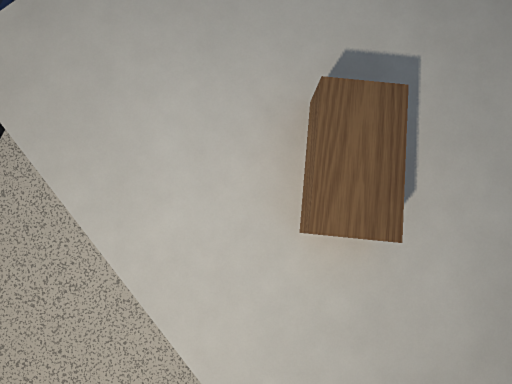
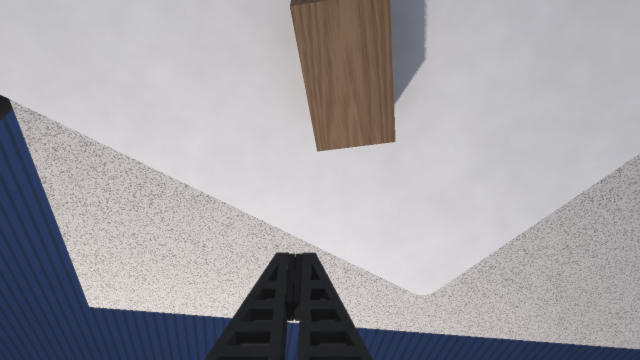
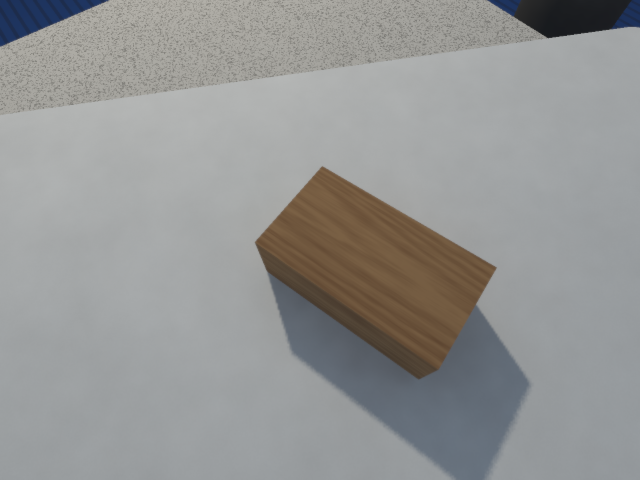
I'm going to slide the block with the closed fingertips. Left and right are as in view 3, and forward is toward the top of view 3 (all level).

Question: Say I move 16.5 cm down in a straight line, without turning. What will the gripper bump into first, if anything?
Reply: The block
